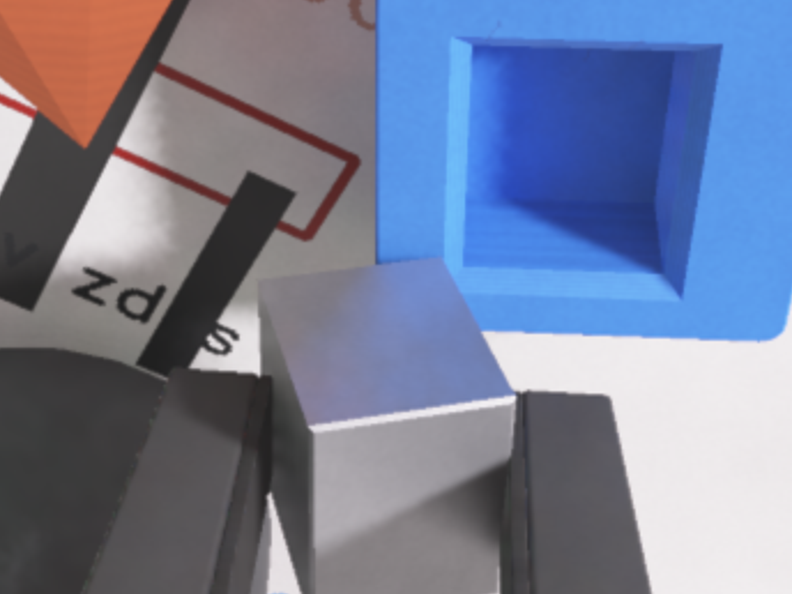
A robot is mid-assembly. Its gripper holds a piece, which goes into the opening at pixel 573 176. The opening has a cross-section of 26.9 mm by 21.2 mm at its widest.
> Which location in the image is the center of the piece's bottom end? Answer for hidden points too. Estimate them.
(348, 364)
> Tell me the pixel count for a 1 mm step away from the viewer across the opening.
8.3
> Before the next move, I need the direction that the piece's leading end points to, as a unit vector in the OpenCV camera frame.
[-0.24, -0.55, 0.80]
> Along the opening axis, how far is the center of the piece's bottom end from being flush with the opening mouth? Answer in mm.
4.1 mm
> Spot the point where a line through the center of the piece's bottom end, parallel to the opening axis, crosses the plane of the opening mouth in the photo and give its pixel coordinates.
(351, 339)
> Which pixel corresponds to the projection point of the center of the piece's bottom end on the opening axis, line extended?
(574, 201)
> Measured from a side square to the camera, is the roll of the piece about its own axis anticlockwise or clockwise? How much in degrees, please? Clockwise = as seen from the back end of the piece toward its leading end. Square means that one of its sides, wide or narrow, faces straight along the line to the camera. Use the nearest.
18° clockwise
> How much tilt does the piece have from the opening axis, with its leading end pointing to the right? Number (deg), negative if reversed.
-18
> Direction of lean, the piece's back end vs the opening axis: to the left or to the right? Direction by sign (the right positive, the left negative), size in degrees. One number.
18
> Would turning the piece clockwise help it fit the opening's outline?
No.
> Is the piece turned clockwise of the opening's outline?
Yes.
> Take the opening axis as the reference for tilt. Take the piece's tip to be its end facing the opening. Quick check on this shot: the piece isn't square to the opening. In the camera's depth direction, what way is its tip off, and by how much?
Away from the camera, 5°
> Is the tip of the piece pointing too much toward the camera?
No
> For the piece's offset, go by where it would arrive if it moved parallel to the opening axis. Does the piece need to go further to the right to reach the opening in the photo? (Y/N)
Y
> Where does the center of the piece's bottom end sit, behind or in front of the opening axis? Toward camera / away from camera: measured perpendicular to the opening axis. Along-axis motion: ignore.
behind
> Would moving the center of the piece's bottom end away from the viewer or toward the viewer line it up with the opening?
toward
